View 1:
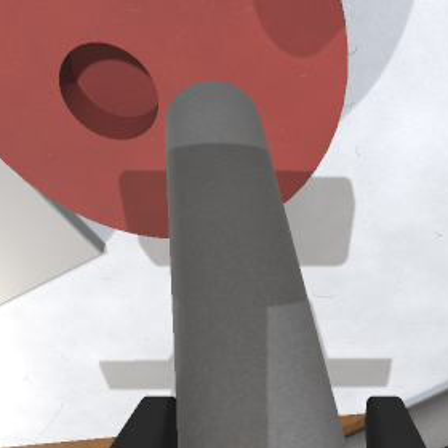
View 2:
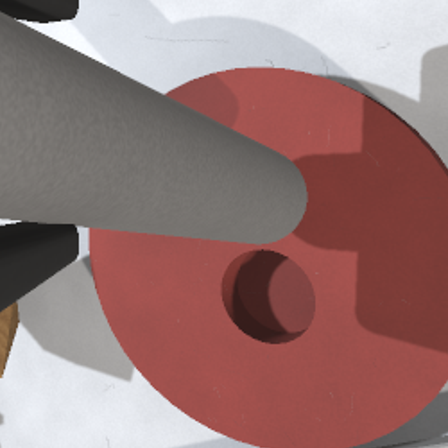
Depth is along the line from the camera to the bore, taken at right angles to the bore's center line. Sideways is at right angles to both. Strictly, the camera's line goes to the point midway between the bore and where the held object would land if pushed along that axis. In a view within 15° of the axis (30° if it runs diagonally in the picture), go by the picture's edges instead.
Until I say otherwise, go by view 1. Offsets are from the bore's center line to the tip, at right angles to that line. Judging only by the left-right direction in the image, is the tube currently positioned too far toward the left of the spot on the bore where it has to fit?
No

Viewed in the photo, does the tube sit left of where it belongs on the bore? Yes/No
No

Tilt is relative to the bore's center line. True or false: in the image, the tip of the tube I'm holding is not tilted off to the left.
False
